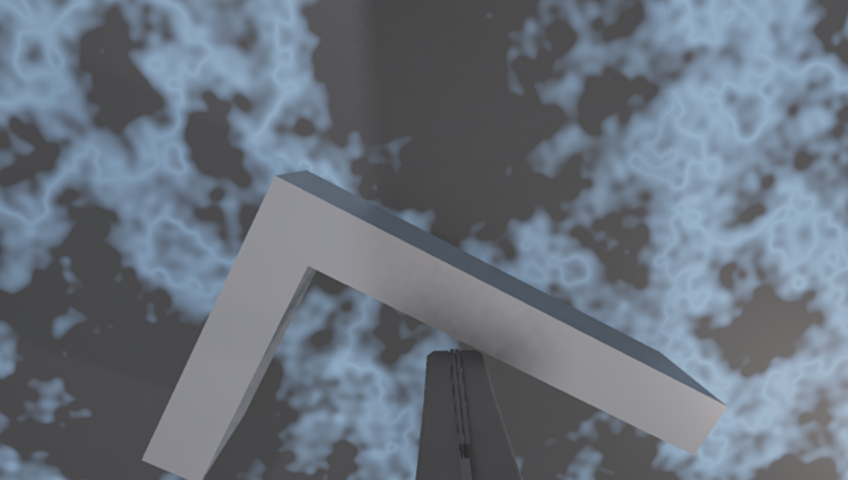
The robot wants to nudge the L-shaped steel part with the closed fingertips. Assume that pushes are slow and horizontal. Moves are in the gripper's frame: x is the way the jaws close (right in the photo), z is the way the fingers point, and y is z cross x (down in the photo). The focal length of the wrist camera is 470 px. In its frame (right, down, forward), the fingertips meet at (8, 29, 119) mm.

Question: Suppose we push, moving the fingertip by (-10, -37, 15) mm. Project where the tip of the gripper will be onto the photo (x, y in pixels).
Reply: (412, 199)

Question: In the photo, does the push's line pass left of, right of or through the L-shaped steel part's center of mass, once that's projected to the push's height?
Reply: Right of it

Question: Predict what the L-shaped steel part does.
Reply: It slides, and turns counterclockwise by about 30° (seen from above).

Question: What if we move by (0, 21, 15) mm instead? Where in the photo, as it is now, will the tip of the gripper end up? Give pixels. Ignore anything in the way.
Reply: (447, 368)

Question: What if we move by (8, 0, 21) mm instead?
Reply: (475, 302)

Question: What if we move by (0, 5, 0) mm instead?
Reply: (453, 370)
